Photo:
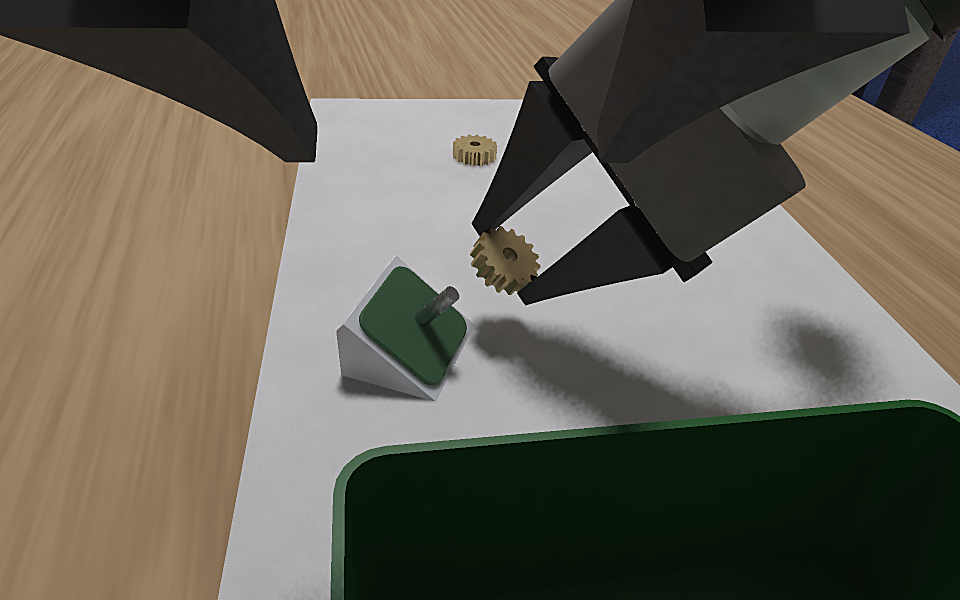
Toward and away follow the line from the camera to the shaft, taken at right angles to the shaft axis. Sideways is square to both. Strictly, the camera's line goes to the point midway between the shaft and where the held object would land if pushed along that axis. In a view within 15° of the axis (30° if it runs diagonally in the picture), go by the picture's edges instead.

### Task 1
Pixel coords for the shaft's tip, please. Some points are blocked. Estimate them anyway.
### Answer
[452, 293]
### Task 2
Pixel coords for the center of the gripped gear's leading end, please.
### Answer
[500, 265]
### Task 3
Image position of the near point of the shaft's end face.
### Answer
[448, 296]
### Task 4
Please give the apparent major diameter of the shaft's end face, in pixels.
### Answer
17 px
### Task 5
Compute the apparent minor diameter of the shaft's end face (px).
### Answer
11 px
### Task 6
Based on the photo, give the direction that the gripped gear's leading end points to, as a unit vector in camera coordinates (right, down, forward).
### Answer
[-0.44, 0.51, 0.74]
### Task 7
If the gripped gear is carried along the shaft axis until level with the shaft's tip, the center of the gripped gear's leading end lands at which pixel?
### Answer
[494, 270]
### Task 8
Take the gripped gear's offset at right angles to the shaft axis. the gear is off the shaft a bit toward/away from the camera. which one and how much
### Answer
away, 33.1 mm
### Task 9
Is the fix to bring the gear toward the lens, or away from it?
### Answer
Toward the lens, 33.1 mm.
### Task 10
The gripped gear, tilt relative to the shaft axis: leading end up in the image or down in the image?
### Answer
down
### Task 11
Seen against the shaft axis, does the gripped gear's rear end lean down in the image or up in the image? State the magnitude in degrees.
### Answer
up, 8°
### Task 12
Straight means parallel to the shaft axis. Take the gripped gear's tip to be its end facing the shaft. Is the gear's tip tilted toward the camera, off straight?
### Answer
No.
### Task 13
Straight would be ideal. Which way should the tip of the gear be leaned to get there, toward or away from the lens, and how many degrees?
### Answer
Toward the lens, 10°
